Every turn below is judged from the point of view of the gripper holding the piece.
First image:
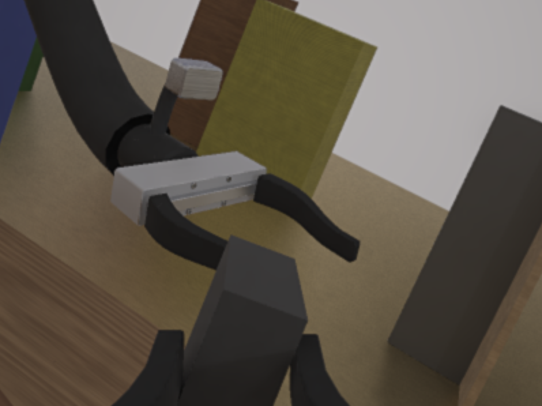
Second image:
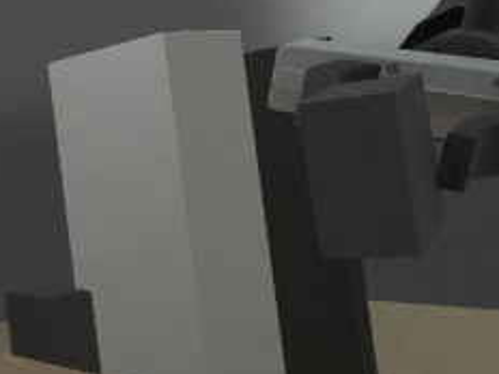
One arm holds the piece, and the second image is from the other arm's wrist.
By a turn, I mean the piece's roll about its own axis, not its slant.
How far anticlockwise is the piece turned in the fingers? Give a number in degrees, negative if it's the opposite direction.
-19
